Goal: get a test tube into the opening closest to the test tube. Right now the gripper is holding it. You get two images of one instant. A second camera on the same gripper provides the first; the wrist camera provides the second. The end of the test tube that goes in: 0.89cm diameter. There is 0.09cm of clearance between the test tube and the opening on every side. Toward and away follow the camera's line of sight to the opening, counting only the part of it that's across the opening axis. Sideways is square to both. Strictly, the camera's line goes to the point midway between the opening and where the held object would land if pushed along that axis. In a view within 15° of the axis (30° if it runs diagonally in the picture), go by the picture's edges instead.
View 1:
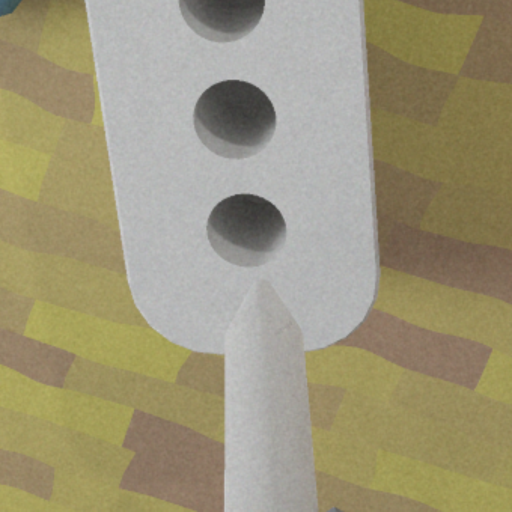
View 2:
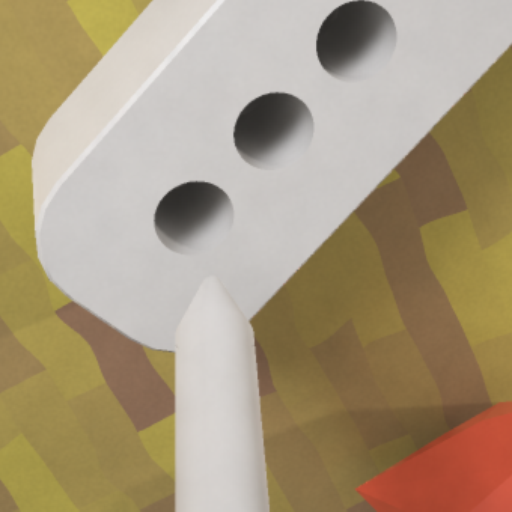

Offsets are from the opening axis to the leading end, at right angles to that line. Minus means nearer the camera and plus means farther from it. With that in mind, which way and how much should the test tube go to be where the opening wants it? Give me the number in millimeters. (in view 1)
-1.7 mm

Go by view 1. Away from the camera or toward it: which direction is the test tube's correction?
Toward the camera.

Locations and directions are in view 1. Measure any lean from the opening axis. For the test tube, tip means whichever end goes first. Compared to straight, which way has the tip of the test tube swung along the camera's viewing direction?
Toward the camera

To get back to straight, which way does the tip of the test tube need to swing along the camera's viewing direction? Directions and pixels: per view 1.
Away from the camera

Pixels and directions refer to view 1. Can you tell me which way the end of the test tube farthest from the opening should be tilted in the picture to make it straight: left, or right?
Left

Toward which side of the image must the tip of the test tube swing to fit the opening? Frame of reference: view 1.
Right
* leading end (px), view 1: (261, 285)
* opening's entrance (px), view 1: (246, 230)
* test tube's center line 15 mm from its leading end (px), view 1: (266, 390)
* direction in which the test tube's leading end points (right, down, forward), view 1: [0.00, -0.59, 0.81]
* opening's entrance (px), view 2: (194, 218)
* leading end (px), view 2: (212, 282)
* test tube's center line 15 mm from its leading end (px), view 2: (216, 387)
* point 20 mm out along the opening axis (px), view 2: (228, 298)
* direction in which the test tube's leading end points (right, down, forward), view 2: [0.00, -0.59, 0.81]
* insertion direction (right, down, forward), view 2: [-0.17, -0.31, 0.93]
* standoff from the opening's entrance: 10.2 mm
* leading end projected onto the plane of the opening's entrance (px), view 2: (196, 243)
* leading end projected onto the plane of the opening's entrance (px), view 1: (268, 247)
